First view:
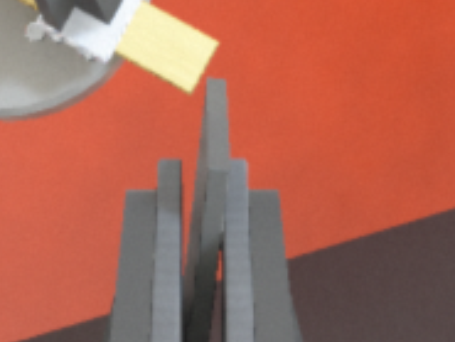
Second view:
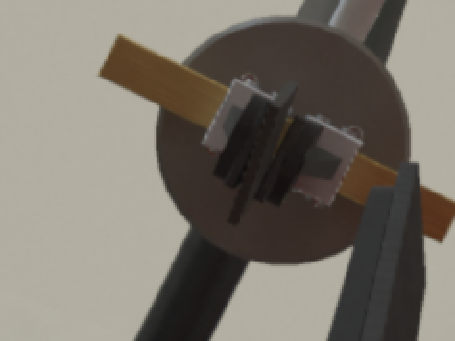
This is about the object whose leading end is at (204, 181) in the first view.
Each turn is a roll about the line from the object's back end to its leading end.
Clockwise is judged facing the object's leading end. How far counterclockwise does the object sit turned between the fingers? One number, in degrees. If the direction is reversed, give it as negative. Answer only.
+6.4
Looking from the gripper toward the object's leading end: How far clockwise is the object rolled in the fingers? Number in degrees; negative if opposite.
+6.4
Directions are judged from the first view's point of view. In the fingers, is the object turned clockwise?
yes
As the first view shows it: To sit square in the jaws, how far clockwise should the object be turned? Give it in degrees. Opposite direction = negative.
-6.4
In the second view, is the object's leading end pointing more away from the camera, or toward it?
toward
